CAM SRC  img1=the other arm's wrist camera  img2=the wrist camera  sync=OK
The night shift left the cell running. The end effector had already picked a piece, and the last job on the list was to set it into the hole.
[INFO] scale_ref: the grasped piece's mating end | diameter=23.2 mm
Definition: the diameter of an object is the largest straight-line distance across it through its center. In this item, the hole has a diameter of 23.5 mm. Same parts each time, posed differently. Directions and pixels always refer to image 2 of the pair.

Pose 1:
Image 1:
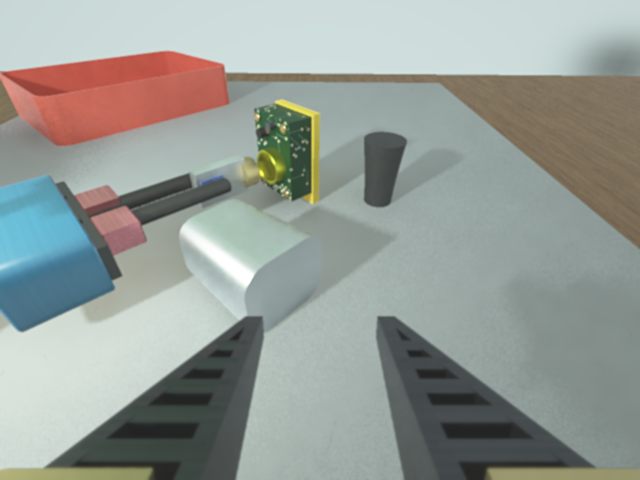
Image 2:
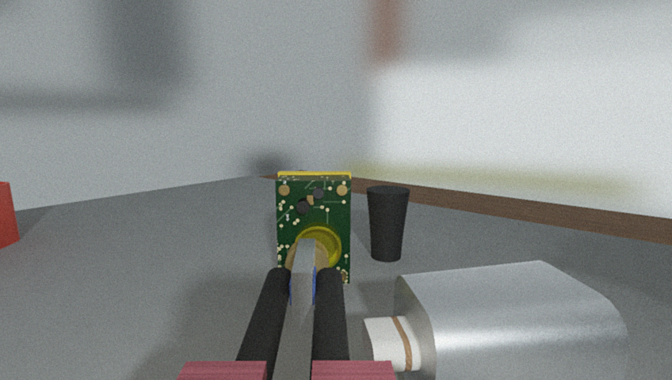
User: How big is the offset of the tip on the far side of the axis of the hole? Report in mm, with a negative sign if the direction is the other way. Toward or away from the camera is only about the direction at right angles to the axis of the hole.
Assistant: 1.1
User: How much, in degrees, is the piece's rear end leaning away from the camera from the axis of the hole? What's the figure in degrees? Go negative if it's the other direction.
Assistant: 1
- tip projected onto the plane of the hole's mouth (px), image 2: [308, 250]
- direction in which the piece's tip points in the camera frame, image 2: [-0.02, -0.21, 0.98]

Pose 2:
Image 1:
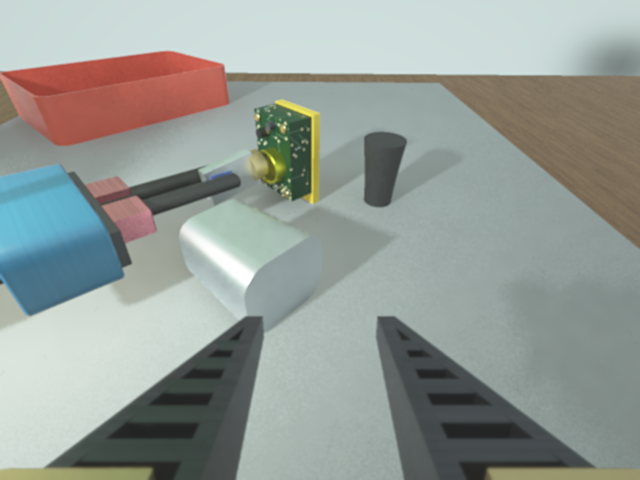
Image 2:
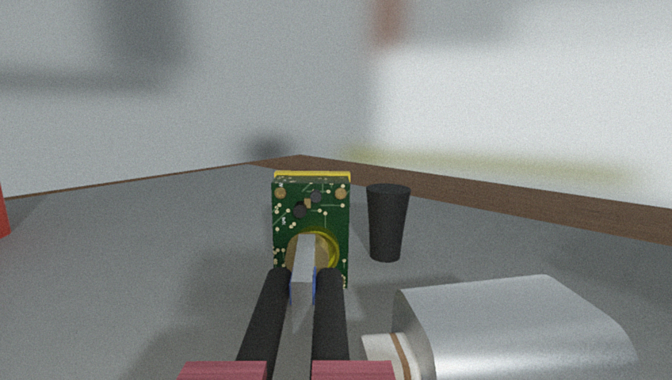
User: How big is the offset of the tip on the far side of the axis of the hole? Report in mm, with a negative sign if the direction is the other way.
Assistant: -4.2
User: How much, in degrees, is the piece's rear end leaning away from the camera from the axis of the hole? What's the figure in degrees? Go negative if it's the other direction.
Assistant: 7
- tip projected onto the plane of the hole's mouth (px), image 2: [308, 247]
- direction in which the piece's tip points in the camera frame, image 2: [-0.02, -0.37, 0.93]

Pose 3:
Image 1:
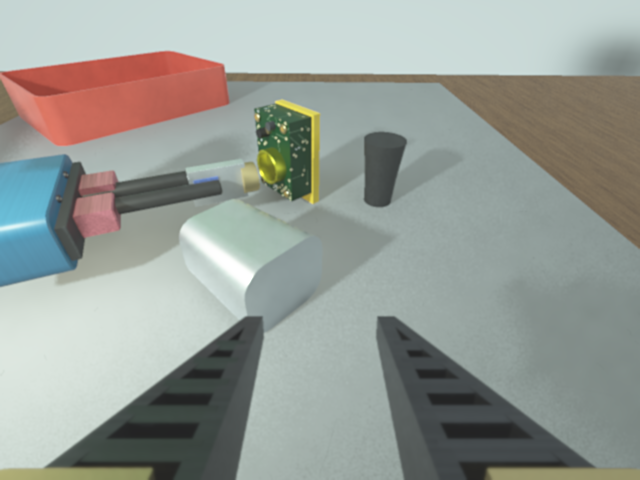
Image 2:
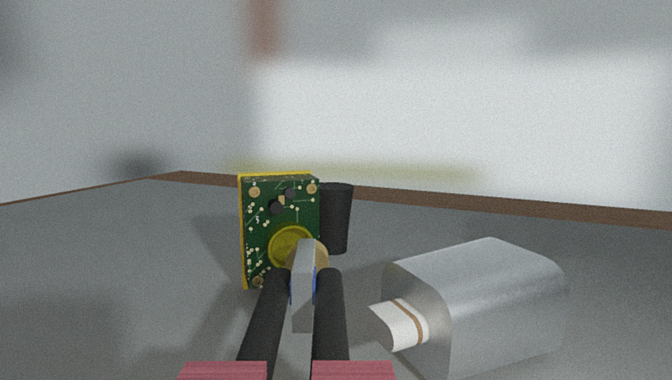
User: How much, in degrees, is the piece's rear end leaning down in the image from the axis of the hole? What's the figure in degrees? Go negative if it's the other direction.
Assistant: 0
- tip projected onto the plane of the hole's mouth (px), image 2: [301, 248]
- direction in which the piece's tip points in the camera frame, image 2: [-0.02, -0.21, 0.98]
